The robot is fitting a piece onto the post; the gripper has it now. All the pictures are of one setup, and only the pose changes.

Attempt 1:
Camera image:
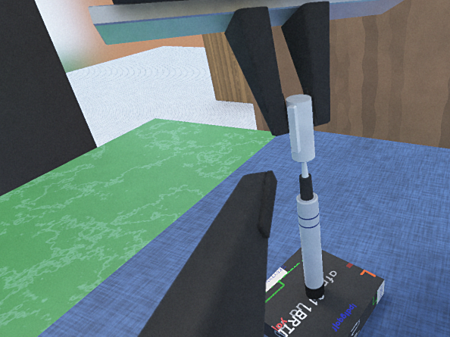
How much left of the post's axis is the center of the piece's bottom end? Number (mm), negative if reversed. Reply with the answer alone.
0.0
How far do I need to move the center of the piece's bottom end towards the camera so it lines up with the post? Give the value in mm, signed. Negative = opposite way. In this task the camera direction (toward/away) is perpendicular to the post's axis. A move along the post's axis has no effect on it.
0.0
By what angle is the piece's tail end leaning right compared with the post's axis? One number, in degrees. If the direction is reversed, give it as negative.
0.0
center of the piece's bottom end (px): (303, 156)
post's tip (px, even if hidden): (303, 161)
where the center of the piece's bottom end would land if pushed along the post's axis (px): (303, 161)

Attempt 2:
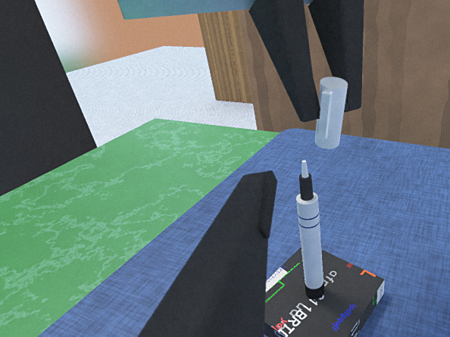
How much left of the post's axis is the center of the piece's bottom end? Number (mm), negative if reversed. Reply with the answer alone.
-10.9
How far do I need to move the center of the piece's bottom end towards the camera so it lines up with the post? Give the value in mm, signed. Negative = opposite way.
-5.0
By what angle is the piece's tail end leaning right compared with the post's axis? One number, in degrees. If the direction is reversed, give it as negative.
7.1
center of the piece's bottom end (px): (327, 142)
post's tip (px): (303, 161)
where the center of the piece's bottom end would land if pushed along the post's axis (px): (328, 165)

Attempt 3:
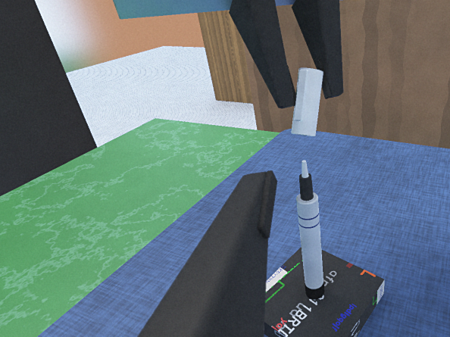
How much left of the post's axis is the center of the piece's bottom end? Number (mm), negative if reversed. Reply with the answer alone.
-0.7
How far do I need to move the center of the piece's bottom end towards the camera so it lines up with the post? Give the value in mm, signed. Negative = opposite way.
-1.4
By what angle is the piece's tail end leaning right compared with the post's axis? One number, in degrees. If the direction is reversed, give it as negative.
11.7
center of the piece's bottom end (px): (303, 134)
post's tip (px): (303, 161)
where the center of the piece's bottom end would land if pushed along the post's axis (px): (305, 162)

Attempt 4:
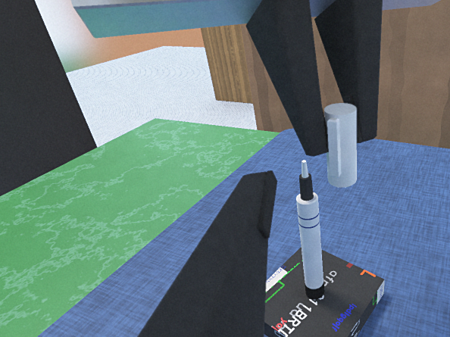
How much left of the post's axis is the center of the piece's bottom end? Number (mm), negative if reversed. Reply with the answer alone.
-15.4
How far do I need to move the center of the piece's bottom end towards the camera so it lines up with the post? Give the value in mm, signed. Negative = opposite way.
-31.1
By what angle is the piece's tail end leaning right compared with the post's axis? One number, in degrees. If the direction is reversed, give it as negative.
-0.4
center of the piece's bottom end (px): (342, 179)
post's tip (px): (303, 161)
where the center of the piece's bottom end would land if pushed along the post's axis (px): (342, 199)

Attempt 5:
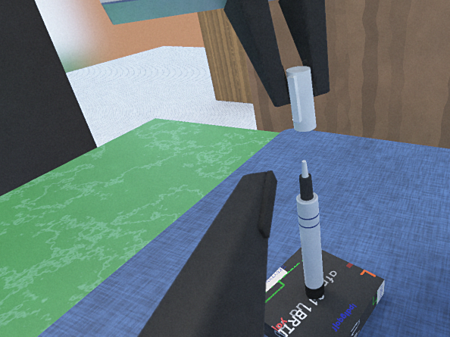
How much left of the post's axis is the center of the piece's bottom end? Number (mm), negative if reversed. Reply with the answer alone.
-1.9
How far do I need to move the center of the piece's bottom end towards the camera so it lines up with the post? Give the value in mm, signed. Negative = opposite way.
12.5
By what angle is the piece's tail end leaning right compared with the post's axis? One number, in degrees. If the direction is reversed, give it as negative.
-2.3
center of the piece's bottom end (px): (305, 127)
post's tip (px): (303, 161)
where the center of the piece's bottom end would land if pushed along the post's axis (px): (306, 148)
